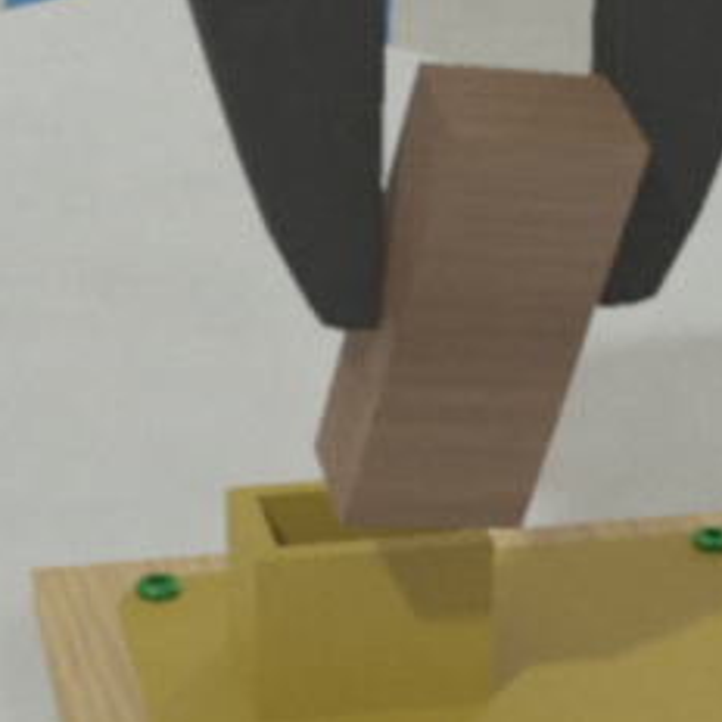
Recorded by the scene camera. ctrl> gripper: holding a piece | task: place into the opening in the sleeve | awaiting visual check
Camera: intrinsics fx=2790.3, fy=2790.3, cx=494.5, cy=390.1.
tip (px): [416, 488]
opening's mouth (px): [357, 513]
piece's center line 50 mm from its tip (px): [528, 120]
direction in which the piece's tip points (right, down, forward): [-0.25, 0.79, 0.56]
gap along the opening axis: 10.7 mm
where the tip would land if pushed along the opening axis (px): [415, 573]
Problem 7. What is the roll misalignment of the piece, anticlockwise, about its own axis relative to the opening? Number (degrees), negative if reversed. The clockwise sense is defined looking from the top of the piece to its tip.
4
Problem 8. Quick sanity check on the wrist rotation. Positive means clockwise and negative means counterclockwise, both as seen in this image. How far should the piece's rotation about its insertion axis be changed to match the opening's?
4°
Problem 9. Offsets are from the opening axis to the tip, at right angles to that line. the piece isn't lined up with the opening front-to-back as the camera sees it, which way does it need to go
back, away from the camera
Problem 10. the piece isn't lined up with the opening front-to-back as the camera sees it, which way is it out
forward, toward the camera
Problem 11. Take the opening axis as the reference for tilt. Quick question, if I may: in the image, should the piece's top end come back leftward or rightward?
It should come back 13° leftward.
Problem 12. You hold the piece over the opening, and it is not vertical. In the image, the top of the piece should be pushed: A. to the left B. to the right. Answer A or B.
A
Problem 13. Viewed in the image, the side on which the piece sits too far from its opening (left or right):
Right
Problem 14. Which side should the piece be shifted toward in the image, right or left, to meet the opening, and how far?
Left, 6.9 mm
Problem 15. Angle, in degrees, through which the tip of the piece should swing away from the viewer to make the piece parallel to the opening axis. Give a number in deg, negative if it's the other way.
-13
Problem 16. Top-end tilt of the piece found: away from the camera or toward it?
The top end is tilted 13° toward the camera.
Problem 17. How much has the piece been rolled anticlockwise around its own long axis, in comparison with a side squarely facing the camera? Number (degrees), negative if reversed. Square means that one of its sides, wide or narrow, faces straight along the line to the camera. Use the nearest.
25
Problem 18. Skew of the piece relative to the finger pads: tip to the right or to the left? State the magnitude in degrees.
left, 8°
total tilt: 18°
